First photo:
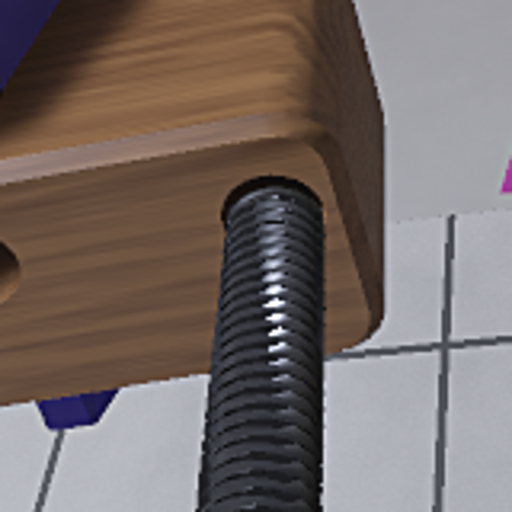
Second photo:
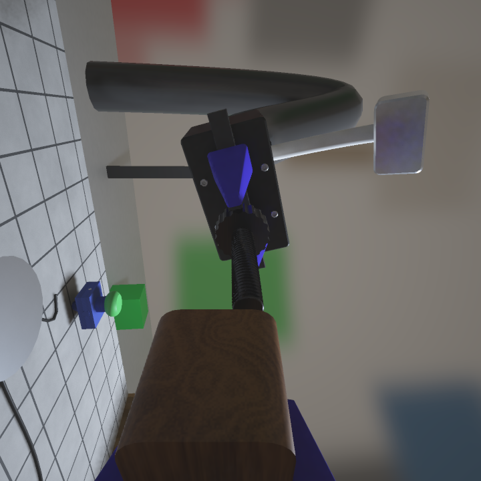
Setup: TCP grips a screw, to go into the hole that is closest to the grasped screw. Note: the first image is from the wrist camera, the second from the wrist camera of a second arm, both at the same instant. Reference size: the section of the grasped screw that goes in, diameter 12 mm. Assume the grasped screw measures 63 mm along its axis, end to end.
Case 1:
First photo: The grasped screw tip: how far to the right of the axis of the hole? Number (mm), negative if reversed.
0.4
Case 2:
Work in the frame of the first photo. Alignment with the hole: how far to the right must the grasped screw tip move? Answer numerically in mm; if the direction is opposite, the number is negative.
-0.4
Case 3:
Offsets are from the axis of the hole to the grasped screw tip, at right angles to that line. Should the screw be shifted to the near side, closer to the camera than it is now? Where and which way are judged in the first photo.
No
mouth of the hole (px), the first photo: [273, 216]
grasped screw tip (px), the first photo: [276, 223]
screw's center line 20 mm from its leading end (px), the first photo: [268, 356]
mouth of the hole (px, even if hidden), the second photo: [235, 327]
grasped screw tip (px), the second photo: [248, 309]
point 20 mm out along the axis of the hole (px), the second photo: [236, 290]
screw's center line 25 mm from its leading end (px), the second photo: [245, 268]
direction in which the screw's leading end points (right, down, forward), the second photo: [0.03, 0.51, -0.86]
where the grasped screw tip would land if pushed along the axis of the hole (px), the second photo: [248, 323]
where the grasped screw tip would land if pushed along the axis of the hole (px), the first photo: [279, 185]
